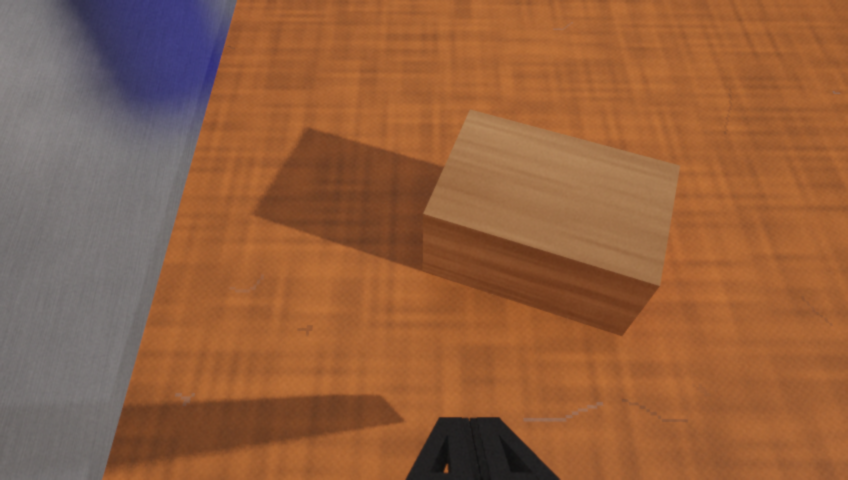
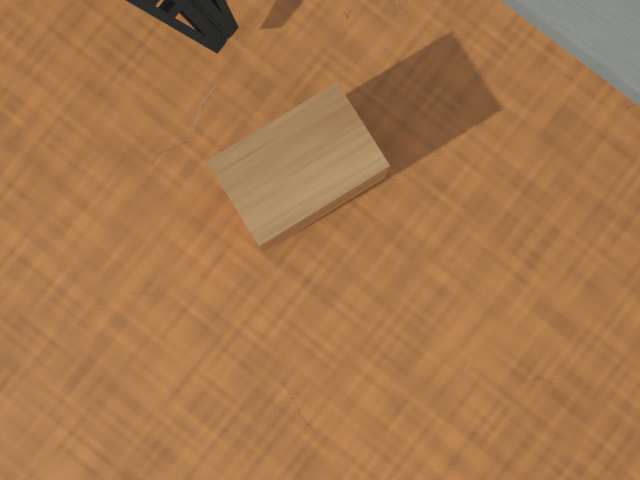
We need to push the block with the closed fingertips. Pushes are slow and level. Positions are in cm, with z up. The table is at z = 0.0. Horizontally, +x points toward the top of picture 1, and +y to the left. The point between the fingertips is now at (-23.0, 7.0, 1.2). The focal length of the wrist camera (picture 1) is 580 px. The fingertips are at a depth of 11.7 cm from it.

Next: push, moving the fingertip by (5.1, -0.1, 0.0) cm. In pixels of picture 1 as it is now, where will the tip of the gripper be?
(465, 219)

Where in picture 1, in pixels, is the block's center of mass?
(545, 221)

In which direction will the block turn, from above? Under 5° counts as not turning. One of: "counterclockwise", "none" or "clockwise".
clockwise

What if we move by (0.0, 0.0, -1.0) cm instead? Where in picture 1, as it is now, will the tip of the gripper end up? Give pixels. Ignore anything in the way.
(465, 441)

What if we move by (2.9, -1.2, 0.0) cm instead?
(517, 301)
